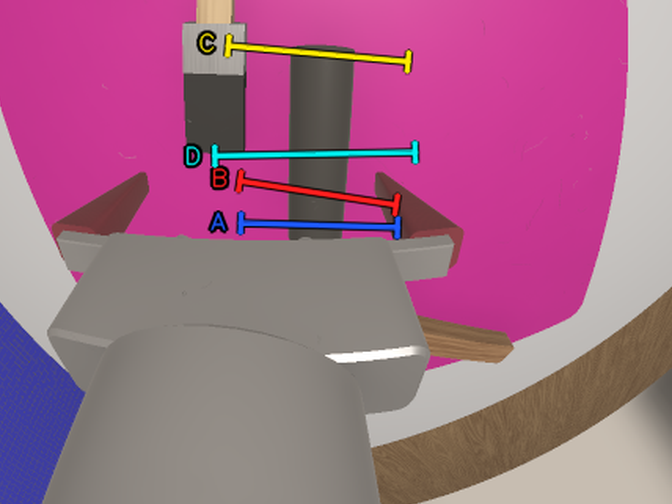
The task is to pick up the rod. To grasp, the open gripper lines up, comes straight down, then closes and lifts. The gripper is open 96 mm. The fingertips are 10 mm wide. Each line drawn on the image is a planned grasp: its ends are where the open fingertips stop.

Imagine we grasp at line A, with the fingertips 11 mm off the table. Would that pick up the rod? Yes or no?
Yes
